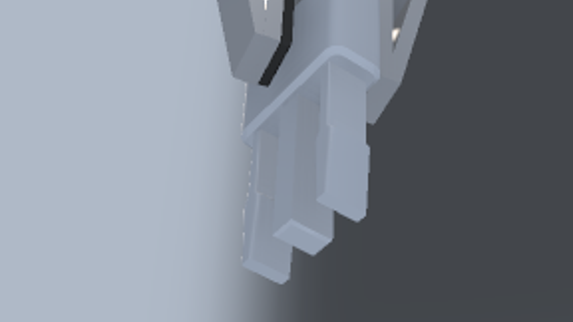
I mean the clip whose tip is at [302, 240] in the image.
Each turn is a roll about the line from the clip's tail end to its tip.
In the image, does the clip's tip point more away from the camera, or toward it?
toward

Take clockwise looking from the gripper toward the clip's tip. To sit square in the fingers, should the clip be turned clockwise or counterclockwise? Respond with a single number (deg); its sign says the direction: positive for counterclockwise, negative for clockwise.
-14

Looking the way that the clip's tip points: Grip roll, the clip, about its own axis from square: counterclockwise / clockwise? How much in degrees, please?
counterclockwise, 14°
